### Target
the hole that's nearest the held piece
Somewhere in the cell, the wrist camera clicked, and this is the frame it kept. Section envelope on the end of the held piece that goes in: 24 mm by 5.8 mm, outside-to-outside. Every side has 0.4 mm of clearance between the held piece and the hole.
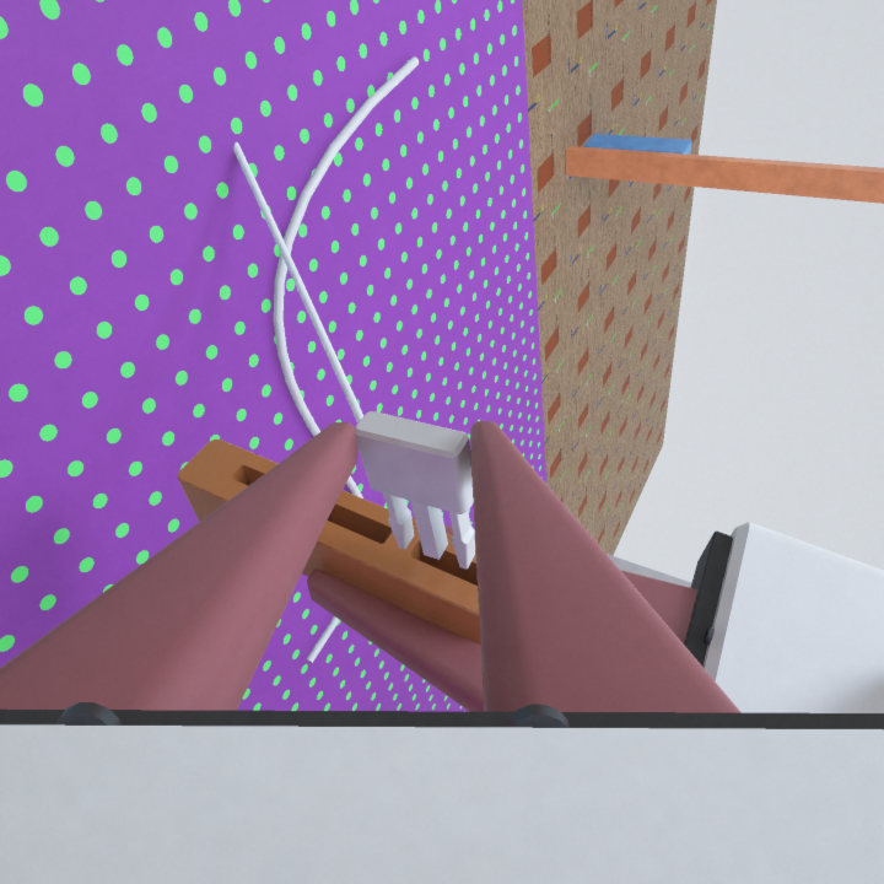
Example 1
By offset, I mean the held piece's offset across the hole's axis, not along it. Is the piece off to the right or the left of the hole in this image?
The left
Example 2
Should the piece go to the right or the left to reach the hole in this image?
The right
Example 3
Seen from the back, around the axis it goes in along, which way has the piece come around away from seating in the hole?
Counterclockwise
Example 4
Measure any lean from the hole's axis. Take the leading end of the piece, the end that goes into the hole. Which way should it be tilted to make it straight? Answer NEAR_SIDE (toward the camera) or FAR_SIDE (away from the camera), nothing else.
FAR_SIDE
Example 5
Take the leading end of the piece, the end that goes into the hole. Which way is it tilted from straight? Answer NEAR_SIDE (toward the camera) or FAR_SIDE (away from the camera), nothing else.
NEAR_SIDE
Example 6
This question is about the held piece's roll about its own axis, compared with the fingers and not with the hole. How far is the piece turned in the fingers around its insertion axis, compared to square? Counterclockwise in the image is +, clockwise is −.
-25°
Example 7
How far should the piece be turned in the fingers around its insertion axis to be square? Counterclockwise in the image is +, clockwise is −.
25°
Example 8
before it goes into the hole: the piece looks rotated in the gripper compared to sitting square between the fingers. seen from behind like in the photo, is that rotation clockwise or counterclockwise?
clockwise
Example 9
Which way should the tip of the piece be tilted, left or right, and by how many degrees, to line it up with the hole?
Left, 6 degrees
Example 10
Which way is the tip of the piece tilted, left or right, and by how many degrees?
Right, 6 degrees
